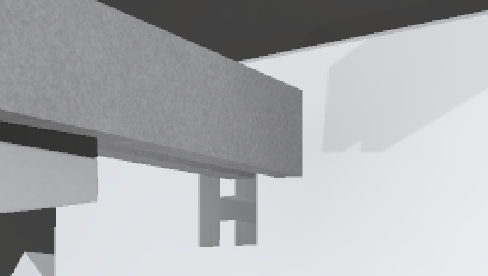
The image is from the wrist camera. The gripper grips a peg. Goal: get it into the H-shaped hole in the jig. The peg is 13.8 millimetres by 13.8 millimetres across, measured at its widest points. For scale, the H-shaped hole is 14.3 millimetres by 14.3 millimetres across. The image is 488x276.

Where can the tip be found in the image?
(266, 136)

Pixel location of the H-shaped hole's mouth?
(227, 208)

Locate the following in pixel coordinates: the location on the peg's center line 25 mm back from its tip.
(175, 109)

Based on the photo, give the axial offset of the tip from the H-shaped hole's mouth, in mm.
11.8

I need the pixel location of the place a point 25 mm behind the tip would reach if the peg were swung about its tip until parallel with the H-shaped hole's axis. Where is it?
(154, 98)

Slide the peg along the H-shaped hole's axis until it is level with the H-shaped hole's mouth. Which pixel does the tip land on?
(307, 150)

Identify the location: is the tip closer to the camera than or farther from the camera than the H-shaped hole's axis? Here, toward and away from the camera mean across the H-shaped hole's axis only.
closer

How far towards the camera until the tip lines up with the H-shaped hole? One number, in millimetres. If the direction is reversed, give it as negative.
-15.3

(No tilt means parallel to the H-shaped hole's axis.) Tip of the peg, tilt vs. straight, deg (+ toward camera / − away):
-9.4°

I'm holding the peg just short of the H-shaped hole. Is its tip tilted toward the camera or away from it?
Away from the camera.

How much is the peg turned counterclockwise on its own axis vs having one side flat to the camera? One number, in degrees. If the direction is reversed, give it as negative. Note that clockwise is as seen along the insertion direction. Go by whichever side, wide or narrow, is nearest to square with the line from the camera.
17.4

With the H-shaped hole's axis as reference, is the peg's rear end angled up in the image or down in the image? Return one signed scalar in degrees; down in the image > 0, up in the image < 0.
1.8

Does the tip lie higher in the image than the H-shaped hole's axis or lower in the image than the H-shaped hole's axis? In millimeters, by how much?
14.0 mm higher

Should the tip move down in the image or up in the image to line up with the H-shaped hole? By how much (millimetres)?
14.0 mm down
